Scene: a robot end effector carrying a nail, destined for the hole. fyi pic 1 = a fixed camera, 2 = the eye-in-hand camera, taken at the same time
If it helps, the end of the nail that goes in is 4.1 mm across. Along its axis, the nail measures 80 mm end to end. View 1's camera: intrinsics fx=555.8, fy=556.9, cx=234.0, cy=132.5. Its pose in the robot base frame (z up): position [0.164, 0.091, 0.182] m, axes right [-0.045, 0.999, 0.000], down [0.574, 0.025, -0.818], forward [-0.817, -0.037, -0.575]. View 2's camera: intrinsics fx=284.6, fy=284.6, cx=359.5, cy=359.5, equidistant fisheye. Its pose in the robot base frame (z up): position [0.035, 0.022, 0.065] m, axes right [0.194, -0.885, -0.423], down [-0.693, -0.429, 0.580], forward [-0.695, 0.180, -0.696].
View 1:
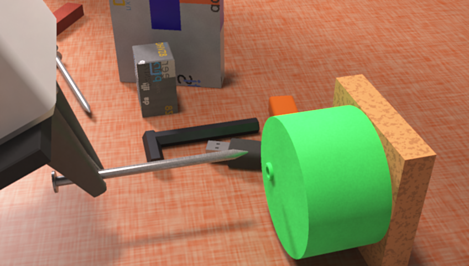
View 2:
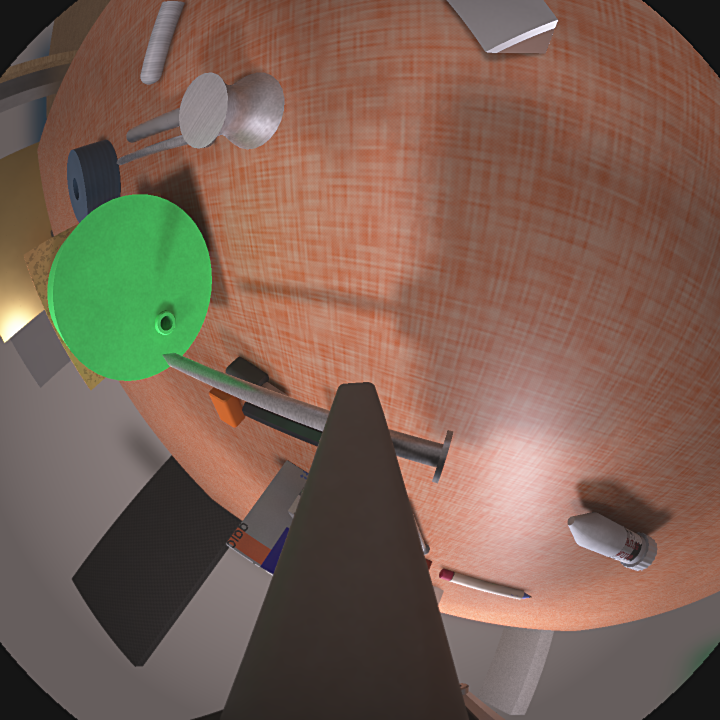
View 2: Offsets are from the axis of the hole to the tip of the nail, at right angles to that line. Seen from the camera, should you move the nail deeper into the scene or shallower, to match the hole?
Deeper

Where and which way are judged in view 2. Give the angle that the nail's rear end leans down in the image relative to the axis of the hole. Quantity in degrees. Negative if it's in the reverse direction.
0

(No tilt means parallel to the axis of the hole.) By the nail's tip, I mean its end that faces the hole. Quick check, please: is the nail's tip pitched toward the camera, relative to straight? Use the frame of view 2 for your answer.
Yes

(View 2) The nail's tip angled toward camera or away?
toward
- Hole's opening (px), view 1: (267,172)
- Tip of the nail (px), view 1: (247,151)
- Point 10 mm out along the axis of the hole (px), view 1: (245,175)
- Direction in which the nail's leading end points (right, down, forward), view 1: [0.97, -0.14, 0.18]
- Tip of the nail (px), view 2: (163,355)
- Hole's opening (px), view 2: (166,323)
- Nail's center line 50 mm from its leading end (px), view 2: (290,408)
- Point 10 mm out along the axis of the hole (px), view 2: (180,326)
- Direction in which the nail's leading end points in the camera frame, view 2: [-0.91, -0.22, 0.35]
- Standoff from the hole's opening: 7.5 mm
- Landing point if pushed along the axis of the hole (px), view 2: (153,350)
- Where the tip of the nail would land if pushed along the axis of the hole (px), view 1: (264,149)

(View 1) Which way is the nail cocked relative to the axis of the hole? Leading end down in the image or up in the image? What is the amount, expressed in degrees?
0°
